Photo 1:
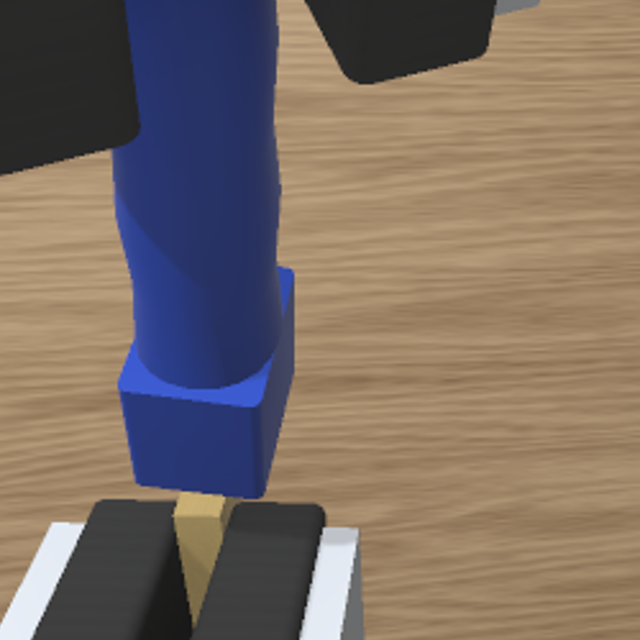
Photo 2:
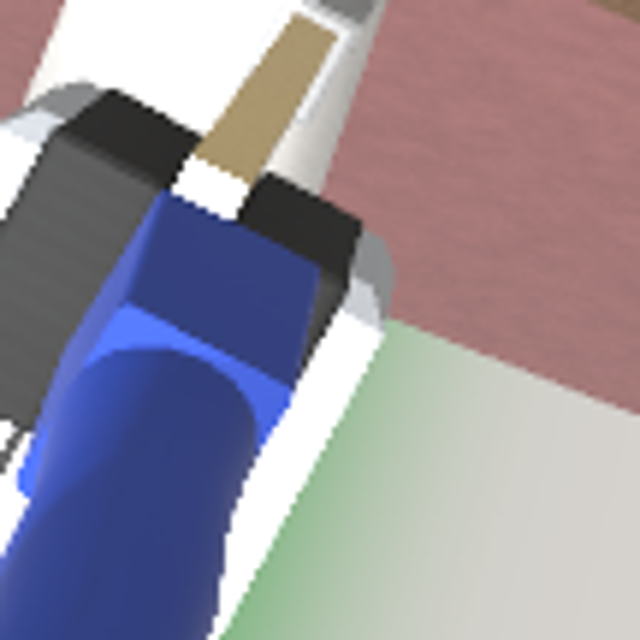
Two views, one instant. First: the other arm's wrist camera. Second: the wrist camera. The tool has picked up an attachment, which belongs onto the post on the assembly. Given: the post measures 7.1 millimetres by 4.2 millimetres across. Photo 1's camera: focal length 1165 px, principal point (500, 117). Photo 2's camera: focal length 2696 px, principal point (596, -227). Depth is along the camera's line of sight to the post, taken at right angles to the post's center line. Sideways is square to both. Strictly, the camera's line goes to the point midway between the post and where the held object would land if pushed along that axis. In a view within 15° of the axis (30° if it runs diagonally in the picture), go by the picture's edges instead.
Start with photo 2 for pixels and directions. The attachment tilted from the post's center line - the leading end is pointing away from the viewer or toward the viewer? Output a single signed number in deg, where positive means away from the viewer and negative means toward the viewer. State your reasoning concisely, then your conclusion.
Leading end at (192, 312)
20 mm back along its center line: (133, 505)
If it were straight, that would be at (133, 416)
The difference has a component of 81.1 px away from the viewer
At about 18.5 px/mm, that's 81.1 / 18.5 = 4.4 mm
Its tail end leans asin(4.4 / 20) = 13° that way, so its leading end points toward the viewer
Final answer: -13
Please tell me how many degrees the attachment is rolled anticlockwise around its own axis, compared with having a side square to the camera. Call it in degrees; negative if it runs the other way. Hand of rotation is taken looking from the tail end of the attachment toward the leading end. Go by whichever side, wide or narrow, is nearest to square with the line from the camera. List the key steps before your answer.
Across its leading end, its midline runs from (111, 271) to (271, 353)
Square to the camera, that would run from (104, 287) to (279, 337)
So it's rolled about 13° clockwise
Final answer: -13
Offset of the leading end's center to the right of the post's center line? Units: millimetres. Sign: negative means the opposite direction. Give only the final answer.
2.9
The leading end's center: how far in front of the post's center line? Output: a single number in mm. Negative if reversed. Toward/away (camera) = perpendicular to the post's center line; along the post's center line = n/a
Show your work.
Photo 2: leading end at (192, 312), post at (193, 219)
Photo 1: leading end at (218, 423), post at (205, 486)
Let g be the gap along the axis, d the offset away from photo 2's camera, and s the offset to the right in photo 2
s ≈ 2.9 mm
In photo 2 it looks 4.7 mm out along the axis: 0.28 g + 0.96 d - 0.03 s = 4.7
In photo 1 it looks 4.9 mm out along the axis: 0.7 g - 0.66 d - 0.27 s = 4.9
Solving: g = 10.1 mm, d = 2.1 mm
Final answer: -2.1
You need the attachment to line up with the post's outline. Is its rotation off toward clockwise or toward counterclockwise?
It's off toward clockwise.
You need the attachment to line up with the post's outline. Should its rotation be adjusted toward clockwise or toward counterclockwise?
It should be adjusted toward counterclockwise.
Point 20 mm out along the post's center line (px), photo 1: (178, 316)
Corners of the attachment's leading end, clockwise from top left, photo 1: (177, 351), (296, 366), (263, 502), (132, 486)
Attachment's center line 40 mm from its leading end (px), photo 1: (189, 76)
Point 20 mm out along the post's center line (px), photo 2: (139, 304)
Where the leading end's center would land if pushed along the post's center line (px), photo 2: (216, 269)
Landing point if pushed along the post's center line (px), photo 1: (230, 504)
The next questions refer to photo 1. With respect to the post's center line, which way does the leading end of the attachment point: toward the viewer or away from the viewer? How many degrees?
Away, 14°
